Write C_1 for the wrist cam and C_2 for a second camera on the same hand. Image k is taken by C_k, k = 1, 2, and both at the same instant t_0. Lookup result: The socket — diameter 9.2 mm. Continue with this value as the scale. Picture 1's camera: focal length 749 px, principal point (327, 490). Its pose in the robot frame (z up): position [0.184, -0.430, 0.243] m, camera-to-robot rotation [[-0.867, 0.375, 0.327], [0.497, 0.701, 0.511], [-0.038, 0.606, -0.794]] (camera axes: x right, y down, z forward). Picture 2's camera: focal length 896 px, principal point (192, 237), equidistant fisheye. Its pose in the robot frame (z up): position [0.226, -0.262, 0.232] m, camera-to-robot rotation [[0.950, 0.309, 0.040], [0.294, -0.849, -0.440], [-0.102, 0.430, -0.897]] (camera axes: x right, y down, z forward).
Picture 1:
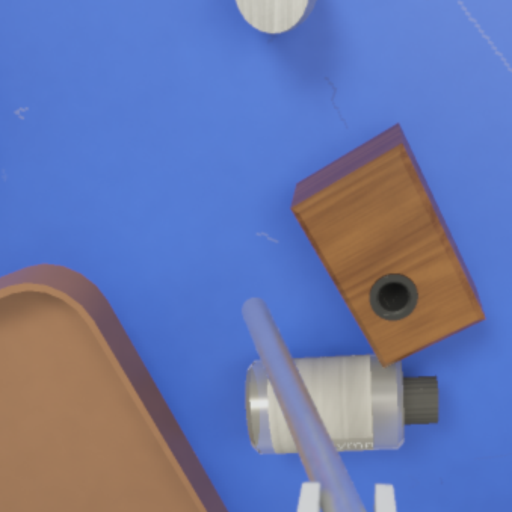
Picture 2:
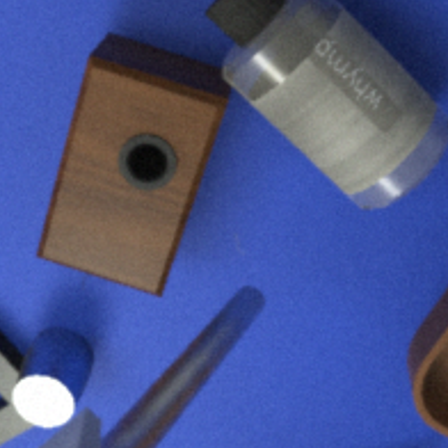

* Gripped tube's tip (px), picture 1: (254, 310)
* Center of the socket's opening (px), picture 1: (393, 298)
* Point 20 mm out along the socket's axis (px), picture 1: (396, 327)
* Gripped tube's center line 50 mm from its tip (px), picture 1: (292, 394)
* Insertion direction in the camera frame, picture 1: [0.04, -0.61, 0.79]
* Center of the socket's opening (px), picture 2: (147, 163)
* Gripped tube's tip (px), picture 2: (249, 301)
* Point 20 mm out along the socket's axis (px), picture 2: (133, 194)
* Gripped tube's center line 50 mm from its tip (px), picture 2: (188, 374)
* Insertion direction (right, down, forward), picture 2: [0.10, -0.43, 0.90]
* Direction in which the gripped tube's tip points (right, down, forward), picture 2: [0.30, -0.22, 0.93]
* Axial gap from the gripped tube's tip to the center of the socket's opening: 12.6 mm
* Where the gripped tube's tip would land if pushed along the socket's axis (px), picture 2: (252, 276)
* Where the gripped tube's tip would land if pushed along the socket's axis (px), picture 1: (259, 292)
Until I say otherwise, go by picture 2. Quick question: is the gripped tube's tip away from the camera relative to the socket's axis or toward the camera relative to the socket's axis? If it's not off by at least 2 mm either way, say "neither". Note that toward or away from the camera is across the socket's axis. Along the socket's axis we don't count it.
Away
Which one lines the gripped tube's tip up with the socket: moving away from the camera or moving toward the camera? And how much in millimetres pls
Toward, 24.3 mm
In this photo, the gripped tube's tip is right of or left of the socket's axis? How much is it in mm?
Right, 32.0 mm
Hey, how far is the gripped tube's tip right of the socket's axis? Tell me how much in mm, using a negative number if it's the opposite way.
32.0
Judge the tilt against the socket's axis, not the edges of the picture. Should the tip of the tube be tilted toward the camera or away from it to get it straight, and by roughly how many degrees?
Toward the camera, 10°
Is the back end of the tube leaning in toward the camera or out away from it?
toward
